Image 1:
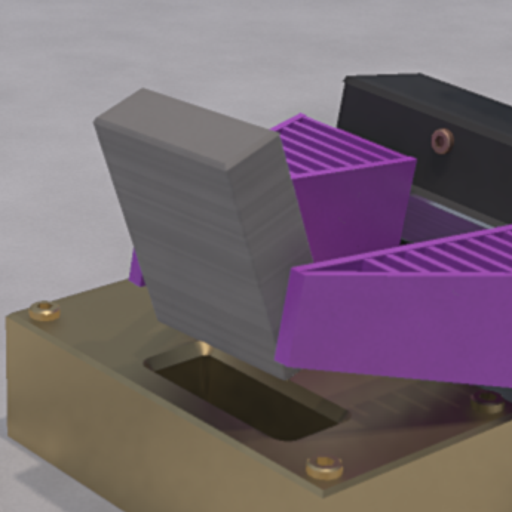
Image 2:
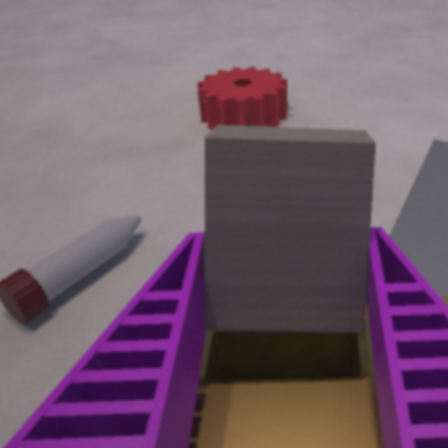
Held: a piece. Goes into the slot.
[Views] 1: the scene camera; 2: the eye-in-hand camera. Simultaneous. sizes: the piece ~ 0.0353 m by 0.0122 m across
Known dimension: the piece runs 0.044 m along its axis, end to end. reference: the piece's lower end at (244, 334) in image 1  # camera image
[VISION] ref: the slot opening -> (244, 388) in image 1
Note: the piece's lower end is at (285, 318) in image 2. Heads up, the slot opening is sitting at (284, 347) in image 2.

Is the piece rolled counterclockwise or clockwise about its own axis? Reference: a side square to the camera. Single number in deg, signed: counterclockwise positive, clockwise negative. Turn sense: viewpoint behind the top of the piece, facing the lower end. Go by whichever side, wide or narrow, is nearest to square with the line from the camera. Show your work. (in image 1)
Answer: Across its lower end, its midline runs from (222, 351) to (266, 318)
Square to the camera, that would run from (215, 343) to (273, 326)
So it's rolled about 33° counterclockwise
Final answer: 33
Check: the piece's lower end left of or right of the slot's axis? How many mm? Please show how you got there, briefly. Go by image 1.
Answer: Lower end at (244, 334), slot at (244, 388)
Gap along the axis ≈ 10.5 mm
Pushed straight in, it lands at (242, 387)
Its miss has a component of 2.3 px left
Scale that way ≈ 5.55 px/mm
Offset = 2.3 / 5.55 = 0.4 mm
Final answer: left, 0.4 mm
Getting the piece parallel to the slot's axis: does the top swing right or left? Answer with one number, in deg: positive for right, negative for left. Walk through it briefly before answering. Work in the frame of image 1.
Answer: Lower end at (244, 334)
30 mm back along its center line: (203, 194)
If it were straight, that would be at (251, 176)
The difference has a component of 47.5 px left
At about 5.88 px/mm, that's 47.5 / 5.88 = 8.1 mm
Its top leans asin(8.1 / 30) = 16° that way, so its lower end points right
Final answer: 16
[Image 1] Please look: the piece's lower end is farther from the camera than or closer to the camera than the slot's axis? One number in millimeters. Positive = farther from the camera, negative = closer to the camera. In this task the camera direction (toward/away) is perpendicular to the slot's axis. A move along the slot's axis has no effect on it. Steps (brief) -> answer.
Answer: Image 1: lower end at (244, 334), slot at (244, 388)
Image 2: lower end at (285, 318), slot at (284, 347)
Let g be the gap along the axis, d the offset away from image 1's camera, and s the offset to the right in image 1
s ≈ -0.4 mm
In image 1 it looks 9.6 mm out along the axis: 0.9 g + 0.44 d = 9.6
In image 2 it looks 6.2 mm out along the axis: 0.59 g - 0.58 d - 0.56 s = 6.2
Solving: g = 10.5 mm, d = 0.4 mm
Final answer: 0.4
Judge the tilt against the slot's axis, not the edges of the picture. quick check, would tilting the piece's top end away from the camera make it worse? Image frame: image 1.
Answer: no
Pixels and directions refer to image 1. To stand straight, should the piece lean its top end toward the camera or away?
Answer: away
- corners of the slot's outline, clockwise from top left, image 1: (150, 362), (207, 343), (343, 415), (285, 437)
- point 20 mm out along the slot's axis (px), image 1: (249, 286)
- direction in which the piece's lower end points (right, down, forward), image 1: [0.26, 0.79, 0.56]
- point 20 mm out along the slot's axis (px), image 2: (281, 288)
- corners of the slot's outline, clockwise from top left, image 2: (212, 325), (356, 321), (363, 372), (202, 376)
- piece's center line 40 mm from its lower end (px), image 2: (290, 150)
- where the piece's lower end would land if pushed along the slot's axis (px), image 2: (286, 347)
